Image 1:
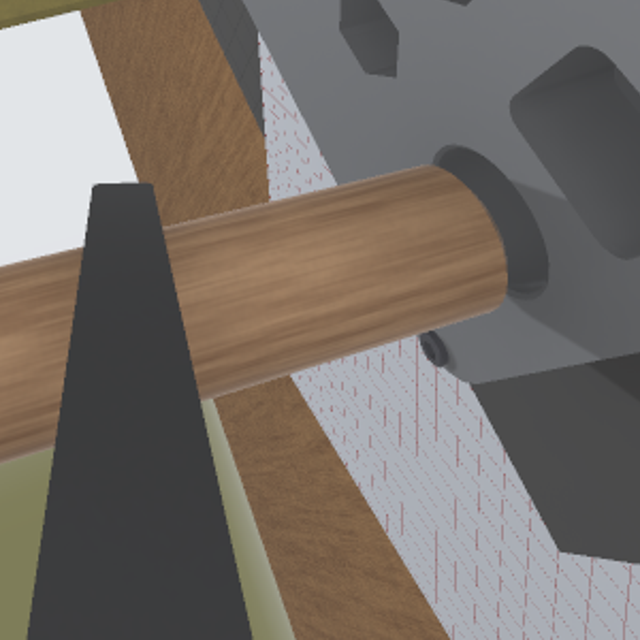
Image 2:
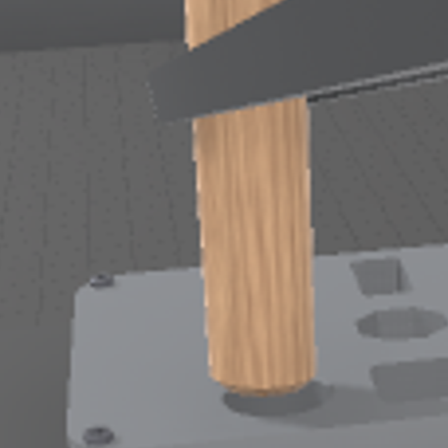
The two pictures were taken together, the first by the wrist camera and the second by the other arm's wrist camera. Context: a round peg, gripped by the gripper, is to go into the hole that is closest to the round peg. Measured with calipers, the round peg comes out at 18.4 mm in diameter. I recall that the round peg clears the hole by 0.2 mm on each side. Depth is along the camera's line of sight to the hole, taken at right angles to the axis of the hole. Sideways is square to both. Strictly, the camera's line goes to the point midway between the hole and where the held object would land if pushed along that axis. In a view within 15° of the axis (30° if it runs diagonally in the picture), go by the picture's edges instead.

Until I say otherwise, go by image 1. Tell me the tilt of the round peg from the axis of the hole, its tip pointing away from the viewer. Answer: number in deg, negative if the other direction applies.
+4
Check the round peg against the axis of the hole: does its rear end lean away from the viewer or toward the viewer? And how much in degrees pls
4° toward
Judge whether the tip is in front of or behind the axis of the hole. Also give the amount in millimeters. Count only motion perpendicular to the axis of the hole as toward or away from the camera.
2.3 mm behind
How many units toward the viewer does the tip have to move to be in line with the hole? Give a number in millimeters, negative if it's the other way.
+2.3
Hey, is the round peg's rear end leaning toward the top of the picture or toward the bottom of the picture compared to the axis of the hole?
up
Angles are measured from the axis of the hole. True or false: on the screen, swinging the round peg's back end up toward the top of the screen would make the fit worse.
True
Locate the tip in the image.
[463, 232]
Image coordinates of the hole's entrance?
[484, 218]
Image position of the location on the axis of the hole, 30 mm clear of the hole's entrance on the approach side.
[291, 291]
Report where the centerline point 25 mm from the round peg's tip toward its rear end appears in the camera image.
[303, 275]
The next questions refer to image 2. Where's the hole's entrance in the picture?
[278, 394]
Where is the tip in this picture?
[263, 383]
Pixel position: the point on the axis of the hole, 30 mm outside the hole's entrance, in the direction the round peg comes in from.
[257, 223]
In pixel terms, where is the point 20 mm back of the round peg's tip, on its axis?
[258, 267]
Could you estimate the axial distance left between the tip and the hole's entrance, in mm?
2.5
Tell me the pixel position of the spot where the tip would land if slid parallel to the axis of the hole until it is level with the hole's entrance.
[265, 396]
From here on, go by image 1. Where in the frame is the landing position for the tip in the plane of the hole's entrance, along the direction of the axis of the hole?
[478, 226]
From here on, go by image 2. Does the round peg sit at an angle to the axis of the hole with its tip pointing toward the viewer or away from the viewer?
toward
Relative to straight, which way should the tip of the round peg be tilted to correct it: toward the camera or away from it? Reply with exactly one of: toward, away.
away
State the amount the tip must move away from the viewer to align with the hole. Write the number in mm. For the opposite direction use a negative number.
+0.5
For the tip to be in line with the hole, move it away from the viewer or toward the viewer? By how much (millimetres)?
0.5 mm away
